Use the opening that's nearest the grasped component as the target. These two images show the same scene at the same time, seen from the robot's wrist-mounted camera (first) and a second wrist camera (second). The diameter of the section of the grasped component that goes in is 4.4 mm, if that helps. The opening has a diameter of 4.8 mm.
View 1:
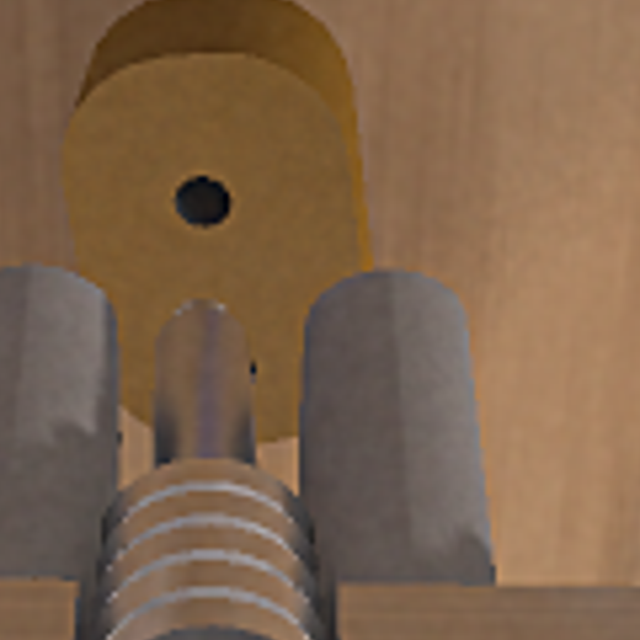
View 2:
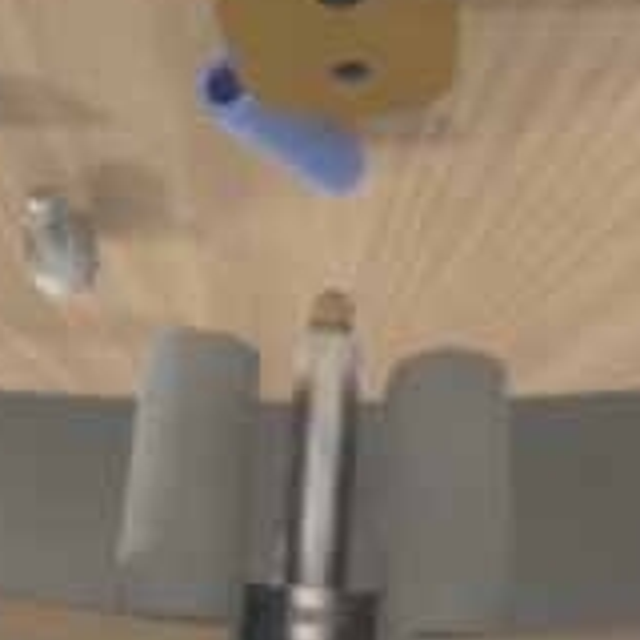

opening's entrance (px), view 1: (202, 202)
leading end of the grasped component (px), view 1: (201, 316)
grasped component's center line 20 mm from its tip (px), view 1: (204, 465)
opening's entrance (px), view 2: (351, 70)
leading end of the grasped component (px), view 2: (334, 293)
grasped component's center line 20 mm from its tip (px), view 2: (319, 490)
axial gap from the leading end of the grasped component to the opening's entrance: 23.6 mm
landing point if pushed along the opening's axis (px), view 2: (331, 81)
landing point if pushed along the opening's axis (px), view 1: (226, 172)

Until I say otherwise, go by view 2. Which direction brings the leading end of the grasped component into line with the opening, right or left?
right

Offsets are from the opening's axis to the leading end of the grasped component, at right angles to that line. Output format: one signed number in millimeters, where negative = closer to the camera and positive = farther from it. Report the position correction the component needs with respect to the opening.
-2.7

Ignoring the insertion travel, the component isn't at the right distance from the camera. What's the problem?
It's too far from the camera.

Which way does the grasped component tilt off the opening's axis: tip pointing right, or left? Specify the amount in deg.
6 degrees right

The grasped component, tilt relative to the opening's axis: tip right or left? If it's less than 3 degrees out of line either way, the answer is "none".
right

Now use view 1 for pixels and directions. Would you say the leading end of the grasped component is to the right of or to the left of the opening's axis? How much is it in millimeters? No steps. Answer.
1.5 mm right

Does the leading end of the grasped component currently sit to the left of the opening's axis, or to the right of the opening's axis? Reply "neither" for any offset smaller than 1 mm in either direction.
right
